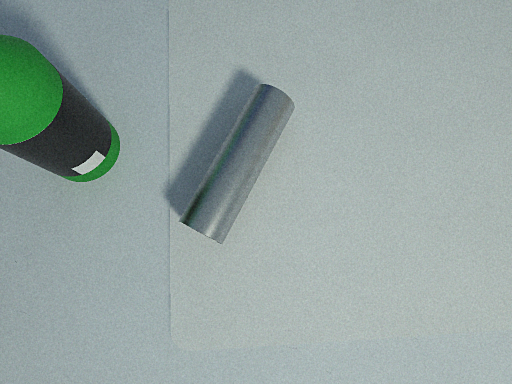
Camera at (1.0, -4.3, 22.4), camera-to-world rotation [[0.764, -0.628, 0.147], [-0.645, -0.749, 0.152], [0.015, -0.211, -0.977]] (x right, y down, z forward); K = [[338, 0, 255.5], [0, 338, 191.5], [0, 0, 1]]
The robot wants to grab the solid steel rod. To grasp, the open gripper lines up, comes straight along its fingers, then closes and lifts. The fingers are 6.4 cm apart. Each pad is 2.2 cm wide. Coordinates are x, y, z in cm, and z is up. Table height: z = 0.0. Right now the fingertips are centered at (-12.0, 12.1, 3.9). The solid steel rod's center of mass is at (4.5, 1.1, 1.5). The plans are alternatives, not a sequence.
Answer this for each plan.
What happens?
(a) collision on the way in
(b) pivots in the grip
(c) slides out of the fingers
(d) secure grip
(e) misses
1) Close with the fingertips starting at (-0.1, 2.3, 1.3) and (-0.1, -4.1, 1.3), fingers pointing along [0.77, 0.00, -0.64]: c
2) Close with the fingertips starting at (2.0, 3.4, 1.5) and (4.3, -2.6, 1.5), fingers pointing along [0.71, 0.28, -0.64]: d
